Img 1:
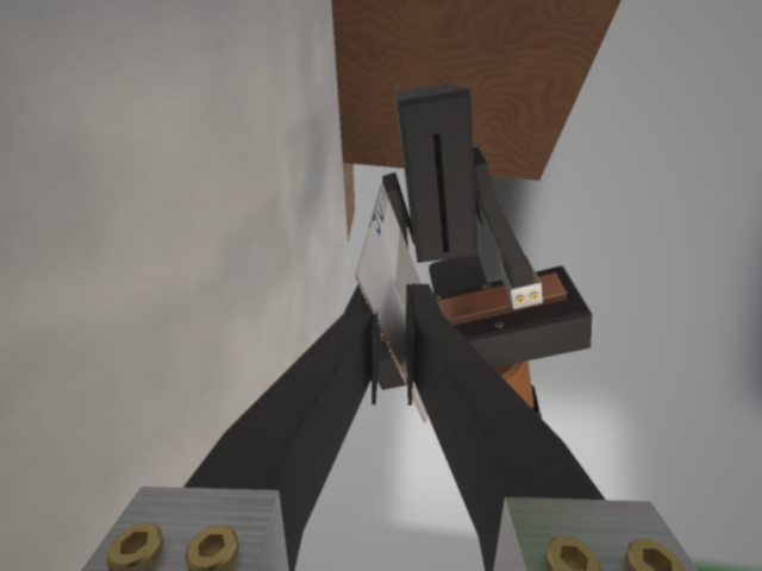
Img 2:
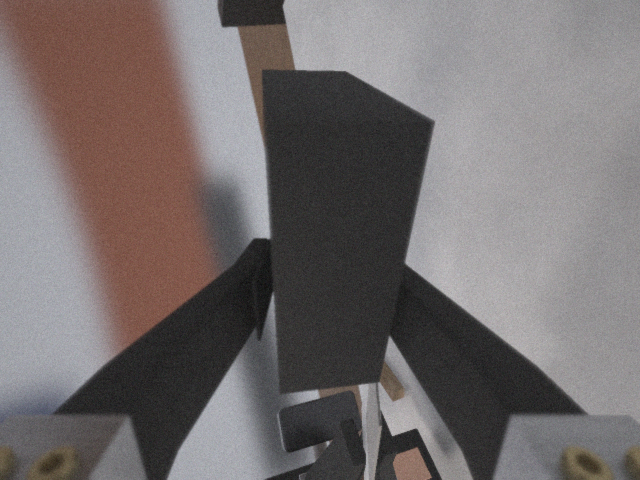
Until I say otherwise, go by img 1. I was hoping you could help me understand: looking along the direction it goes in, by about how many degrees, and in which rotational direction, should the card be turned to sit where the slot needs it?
13° clockwise
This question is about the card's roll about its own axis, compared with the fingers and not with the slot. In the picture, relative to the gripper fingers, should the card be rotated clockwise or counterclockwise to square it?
It should be rotated clockwise.
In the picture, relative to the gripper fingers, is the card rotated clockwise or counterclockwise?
It's rotated counterclockwise.
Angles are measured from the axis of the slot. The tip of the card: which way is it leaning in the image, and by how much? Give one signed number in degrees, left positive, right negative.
-3°
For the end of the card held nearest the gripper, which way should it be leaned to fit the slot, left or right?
right
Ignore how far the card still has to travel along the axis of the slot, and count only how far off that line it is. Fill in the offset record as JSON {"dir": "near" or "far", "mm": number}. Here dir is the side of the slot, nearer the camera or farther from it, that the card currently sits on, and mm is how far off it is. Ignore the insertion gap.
{"dir": "far", "mm": 11.6}
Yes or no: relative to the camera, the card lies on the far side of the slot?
Yes
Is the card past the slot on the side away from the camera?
Yes
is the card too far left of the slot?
yes
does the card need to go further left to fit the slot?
no
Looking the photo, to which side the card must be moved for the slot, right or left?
Right
